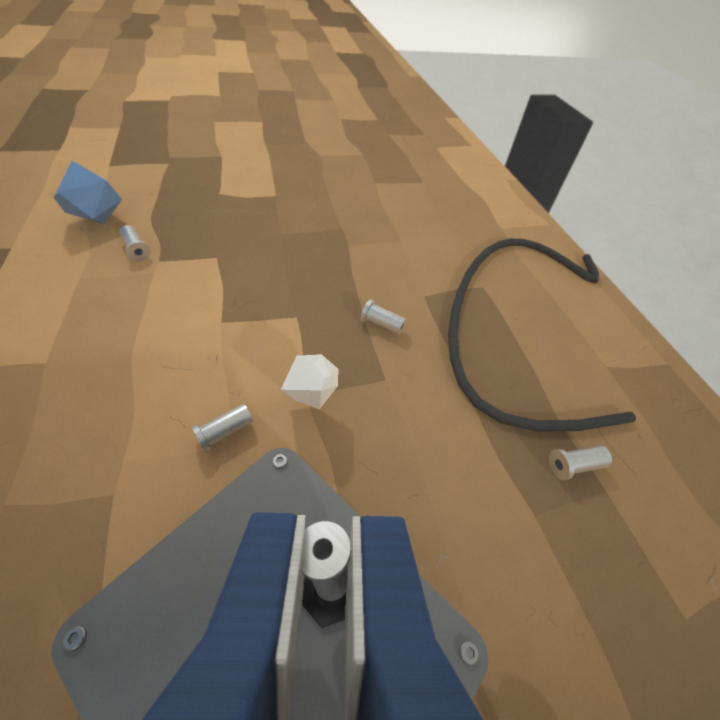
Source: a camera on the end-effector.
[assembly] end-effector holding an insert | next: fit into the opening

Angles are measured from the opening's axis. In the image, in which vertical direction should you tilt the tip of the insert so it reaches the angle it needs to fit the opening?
Up
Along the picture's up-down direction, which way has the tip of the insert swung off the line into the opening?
Downward
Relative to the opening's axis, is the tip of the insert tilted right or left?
right
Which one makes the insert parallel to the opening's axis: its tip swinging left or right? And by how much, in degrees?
left, 7 degrees
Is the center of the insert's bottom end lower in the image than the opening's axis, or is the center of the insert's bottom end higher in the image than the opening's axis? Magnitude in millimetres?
lower, 0.2 mm
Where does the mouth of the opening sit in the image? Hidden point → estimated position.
(330, 588)
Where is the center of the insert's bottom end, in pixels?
(331, 581)
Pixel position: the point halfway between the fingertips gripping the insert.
(326, 553)
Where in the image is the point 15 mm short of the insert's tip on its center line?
(325, 557)
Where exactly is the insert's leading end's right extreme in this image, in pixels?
(349, 580)
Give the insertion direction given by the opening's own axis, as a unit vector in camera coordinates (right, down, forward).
[-0.09, 0.63, 0.77]
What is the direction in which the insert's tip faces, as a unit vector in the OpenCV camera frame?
[0.04, 0.73, 0.68]
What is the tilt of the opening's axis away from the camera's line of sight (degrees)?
8 degrees
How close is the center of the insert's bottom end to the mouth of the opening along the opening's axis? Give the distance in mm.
Hard to tell when looking along the axis: probably 4 to 17 mm. A side view would help.
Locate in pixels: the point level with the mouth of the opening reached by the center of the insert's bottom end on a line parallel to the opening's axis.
(330, 589)
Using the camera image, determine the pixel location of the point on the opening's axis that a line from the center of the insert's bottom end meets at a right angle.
(331, 580)
